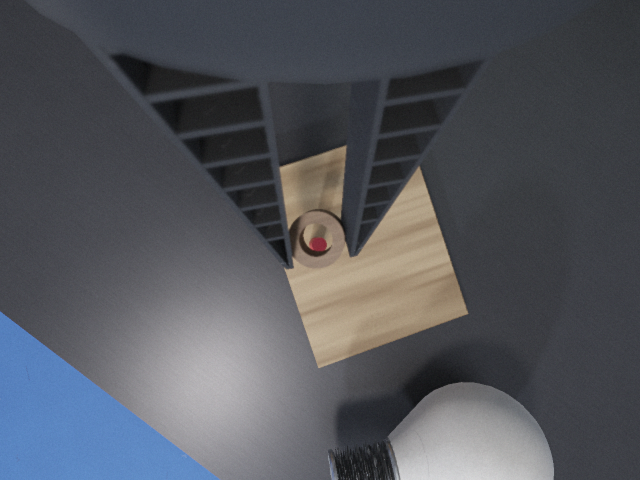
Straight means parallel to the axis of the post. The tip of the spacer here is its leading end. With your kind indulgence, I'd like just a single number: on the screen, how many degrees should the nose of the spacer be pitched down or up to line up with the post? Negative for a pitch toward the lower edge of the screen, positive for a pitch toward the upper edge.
-8.0°
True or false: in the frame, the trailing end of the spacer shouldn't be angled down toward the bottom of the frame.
True
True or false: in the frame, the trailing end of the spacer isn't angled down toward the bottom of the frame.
False
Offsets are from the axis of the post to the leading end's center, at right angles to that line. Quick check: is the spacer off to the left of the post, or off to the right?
It's off to the left.
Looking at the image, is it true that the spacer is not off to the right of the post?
Yes
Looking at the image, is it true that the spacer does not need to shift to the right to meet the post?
No
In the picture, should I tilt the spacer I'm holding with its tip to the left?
Yes
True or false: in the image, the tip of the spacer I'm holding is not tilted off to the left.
True
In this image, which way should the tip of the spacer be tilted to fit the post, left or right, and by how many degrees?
Left, 9.9 degrees
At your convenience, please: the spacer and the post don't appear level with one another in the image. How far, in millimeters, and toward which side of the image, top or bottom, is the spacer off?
Toward the top, 4 mm
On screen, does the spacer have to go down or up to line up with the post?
Down
